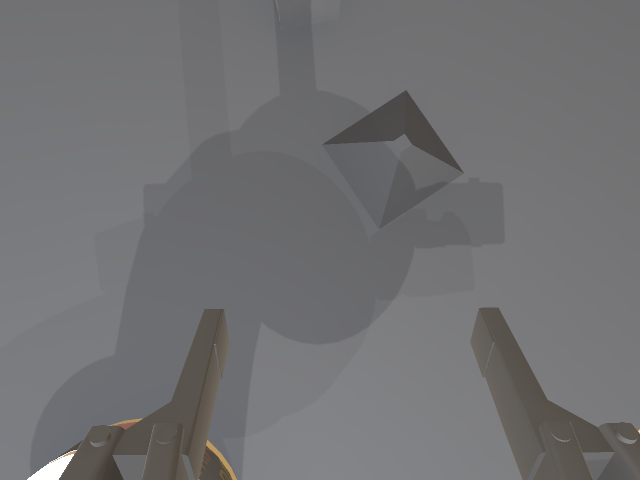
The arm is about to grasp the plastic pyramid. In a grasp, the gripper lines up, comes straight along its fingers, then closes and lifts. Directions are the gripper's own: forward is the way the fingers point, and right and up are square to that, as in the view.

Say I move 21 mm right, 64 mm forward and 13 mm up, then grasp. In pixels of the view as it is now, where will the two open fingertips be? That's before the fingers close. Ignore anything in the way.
(297, 189) and (488, 188)

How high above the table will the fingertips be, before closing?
13 mm

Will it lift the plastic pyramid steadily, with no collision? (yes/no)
no
